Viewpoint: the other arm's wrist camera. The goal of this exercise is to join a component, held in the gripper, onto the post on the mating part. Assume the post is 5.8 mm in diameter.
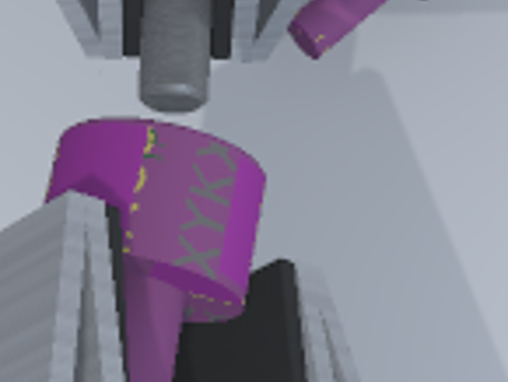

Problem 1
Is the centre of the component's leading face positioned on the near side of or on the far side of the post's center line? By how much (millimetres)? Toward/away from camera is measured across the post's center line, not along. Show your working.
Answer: Leading end at [163, 159], post at [172, 103]
Gap along the axis ≈ 5.2 mm
Pushed straight on, it lands at [166, 98]
Its miss has a component of 4.8 px to the near side
Scale that way ≈ 4.65 px/mm
Offset = 4.8 / 4.65 = 1.0 mm
Answer: Near side, 1.0 mm
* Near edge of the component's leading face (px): [164, 120]
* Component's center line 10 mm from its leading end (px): [137, 280]
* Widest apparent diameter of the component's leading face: 210 px
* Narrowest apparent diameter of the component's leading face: 72 px
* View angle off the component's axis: 70°
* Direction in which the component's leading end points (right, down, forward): [0.18, -0.88, 0.44]
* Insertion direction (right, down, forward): [0.03, -0.90, 0.44]
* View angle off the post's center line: 68°
